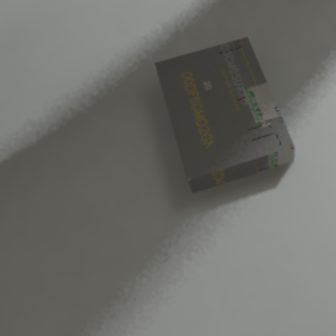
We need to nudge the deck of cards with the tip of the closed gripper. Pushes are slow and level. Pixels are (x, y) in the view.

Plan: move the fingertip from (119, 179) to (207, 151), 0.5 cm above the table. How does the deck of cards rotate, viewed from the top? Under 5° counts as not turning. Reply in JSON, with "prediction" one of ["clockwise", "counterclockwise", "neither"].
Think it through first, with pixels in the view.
In the view, it goes mostly right.
The center of mass is at (222, 110).
The push's line passes below the center of mass.
Pushing right, below the center of mass, turns it counterclockwise.
Answer: {"prediction": "counterclockwise"}
